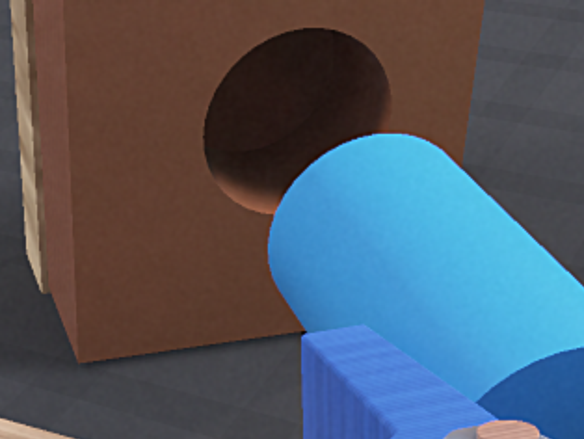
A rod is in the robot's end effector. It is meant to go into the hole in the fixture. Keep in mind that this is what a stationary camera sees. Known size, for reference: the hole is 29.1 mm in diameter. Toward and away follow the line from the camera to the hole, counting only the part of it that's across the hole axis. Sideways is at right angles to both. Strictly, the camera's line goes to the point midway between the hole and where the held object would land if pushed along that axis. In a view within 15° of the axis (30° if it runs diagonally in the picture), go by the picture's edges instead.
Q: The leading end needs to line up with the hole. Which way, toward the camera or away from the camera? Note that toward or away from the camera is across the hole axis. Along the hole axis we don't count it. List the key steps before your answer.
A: Leading end at [368, 232], hole at [297, 125]
Gap along the axis ≈ 37.1 mm
Pushed straight in, it lands at [274, 119]
Its miss has a component of 19.6 px toward the camera
Scale that way ≈ 5.87 px/mm
Offset = 19.6 / 5.87 = 3.3 mm
Answer: away
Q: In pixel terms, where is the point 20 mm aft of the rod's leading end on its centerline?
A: [433, 310]
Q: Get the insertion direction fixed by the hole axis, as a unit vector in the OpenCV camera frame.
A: [-0.19, -0.57, 0.80]
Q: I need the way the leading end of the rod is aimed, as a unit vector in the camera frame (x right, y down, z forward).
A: [-0.19, -0.57, 0.80]
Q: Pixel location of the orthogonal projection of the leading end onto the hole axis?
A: [394, 237]
